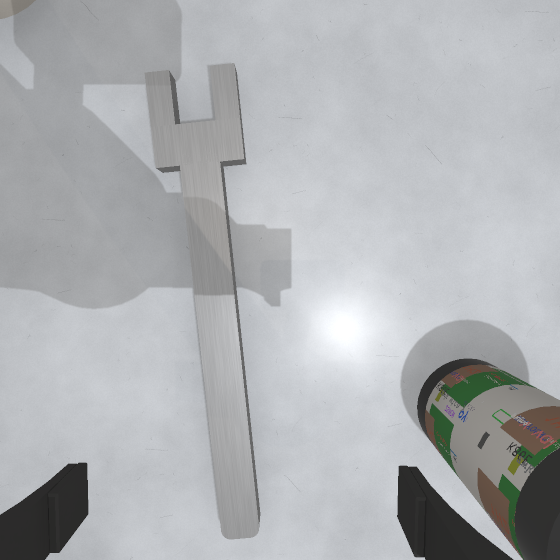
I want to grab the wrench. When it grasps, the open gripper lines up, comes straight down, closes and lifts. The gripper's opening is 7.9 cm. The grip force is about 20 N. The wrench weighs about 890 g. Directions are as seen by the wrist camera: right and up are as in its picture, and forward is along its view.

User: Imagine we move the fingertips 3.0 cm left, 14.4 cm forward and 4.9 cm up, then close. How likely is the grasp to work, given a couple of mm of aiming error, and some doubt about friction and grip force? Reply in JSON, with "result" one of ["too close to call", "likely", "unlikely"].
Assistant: {"result": "too close to call"}

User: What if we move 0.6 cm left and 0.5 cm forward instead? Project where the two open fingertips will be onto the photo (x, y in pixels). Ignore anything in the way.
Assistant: [76, 479] and [371, 482]
